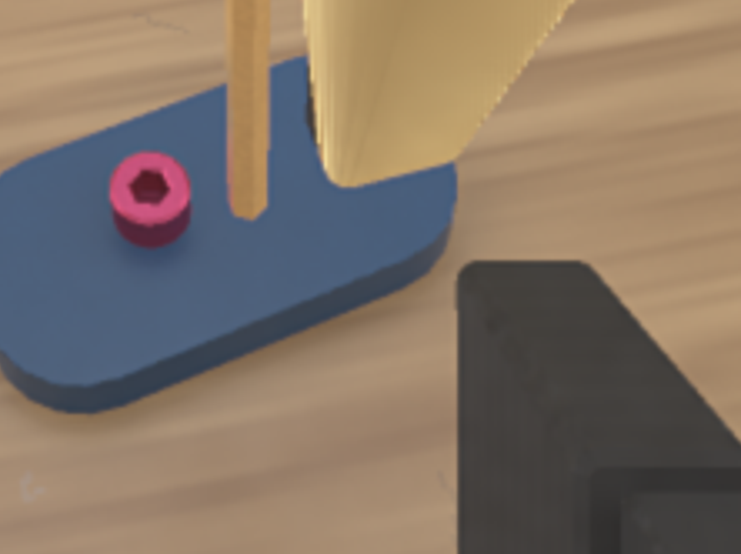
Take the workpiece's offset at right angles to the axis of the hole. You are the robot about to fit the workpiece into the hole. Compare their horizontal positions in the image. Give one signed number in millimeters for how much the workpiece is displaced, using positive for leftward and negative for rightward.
-9.0 mm

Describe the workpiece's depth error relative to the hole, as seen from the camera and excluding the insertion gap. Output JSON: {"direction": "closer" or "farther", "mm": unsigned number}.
{"direction": "closer", "mm": 14.9}
